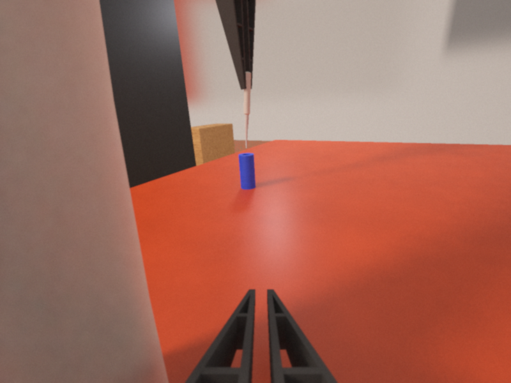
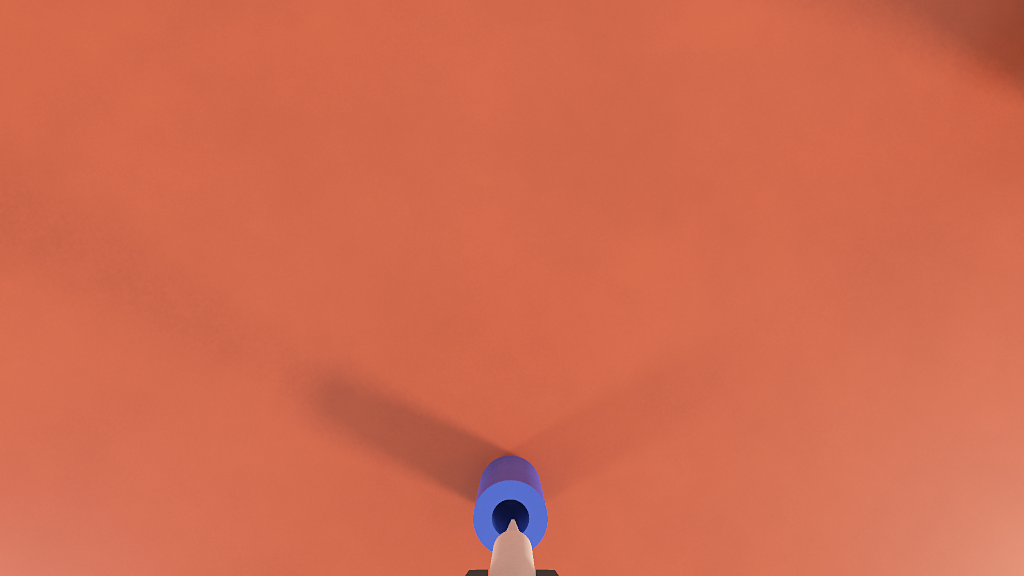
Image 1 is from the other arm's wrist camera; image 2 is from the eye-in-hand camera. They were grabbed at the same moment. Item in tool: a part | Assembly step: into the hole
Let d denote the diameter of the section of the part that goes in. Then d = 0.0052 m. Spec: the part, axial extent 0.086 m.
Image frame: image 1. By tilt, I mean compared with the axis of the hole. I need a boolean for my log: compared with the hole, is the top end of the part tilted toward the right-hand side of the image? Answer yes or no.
yes
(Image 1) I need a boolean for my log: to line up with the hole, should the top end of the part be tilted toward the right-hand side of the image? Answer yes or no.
no
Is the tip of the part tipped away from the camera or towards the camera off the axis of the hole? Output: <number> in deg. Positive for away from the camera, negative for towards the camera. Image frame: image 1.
3.2
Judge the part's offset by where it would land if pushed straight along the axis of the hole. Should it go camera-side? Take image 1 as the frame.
No.
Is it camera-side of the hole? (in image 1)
Yes.
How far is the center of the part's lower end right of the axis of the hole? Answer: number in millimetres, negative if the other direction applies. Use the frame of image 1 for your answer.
0.6
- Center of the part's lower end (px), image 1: [246, 147]
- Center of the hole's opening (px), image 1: [246, 154]
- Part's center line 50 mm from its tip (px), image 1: [247, 106]
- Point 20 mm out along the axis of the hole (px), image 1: [245, 138]
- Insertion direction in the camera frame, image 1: [0.04, 0.94, 0.34]
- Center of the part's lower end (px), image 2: [512, 521]
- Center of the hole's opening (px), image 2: [510, 518]
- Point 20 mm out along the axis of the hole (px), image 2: [510, 538]
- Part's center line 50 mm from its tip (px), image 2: [512, 558]
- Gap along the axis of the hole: 8.5 mm
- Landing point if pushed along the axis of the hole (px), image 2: [512, 513]
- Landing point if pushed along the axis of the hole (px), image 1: [246, 154]
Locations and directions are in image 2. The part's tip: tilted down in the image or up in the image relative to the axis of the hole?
Down
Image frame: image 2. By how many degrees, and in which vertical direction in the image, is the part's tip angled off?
5.7° down
